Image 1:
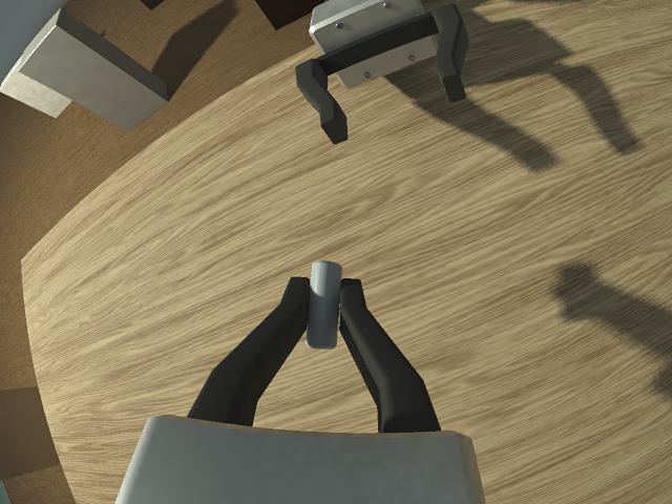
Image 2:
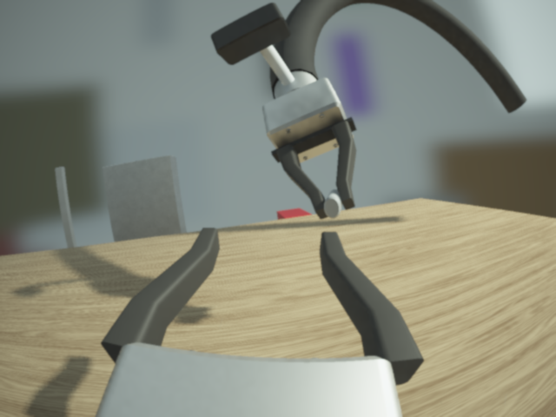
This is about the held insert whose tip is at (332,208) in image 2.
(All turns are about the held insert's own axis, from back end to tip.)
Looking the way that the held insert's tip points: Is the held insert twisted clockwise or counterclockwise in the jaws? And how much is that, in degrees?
Counterclockwise, 16°
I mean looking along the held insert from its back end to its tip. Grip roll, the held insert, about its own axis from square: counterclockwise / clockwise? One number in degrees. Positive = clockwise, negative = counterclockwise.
-16
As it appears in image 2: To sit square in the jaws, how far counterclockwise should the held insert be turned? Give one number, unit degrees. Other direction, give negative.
16
